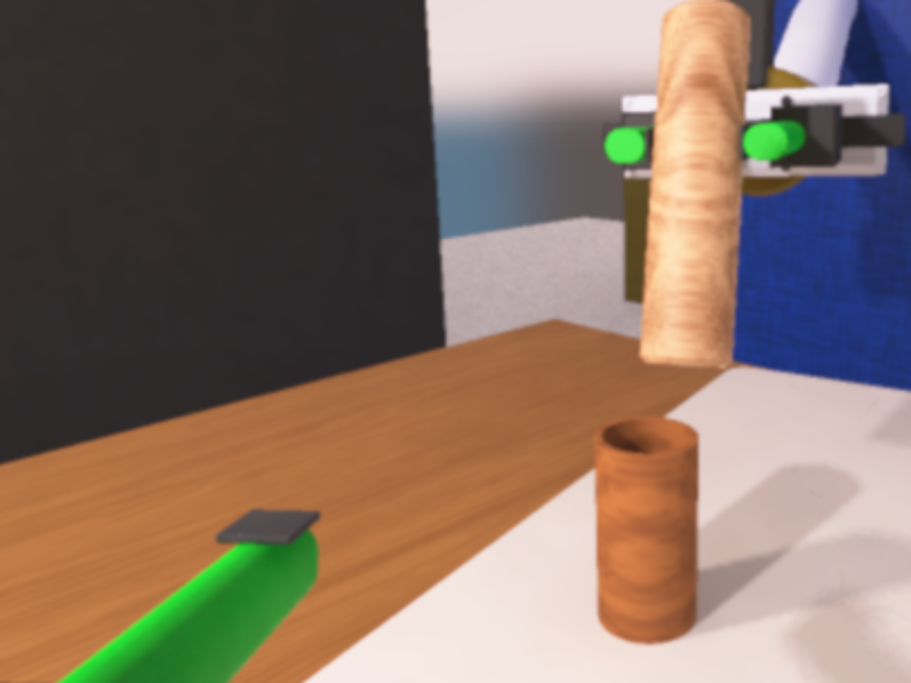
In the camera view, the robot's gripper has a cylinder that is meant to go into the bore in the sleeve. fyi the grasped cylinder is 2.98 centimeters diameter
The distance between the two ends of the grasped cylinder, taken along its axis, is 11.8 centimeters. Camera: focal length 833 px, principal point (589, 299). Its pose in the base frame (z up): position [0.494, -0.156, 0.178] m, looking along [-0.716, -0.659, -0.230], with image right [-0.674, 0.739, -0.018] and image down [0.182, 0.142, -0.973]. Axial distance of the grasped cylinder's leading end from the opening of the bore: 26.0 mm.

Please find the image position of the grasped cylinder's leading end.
(685, 364)
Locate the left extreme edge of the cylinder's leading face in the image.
(645, 362)
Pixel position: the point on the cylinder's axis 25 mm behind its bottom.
(689, 288)
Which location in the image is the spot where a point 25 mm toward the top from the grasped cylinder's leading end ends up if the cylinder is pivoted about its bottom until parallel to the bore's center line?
(686, 289)
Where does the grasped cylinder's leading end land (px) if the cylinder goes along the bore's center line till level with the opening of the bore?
(684, 439)
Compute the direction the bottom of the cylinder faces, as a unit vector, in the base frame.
[0.29, 0.15, -0.94]
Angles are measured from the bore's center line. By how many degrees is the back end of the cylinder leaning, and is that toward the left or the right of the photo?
3.3°, toward the right.
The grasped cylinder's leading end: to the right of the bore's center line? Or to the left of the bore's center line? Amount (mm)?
13 mm right
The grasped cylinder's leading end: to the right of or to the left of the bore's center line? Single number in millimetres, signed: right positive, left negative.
13
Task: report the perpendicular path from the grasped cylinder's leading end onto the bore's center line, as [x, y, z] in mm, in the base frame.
[5.2, -12.0, 0.0]
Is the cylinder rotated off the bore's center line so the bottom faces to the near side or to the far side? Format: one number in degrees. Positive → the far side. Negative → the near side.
-19.0
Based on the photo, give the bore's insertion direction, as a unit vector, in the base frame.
[0.00, 0.00, -1.00]
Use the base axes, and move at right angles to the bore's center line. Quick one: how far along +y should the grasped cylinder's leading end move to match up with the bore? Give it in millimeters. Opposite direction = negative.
-12
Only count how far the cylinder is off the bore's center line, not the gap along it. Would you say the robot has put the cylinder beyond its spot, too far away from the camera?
No
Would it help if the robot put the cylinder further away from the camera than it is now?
Yes
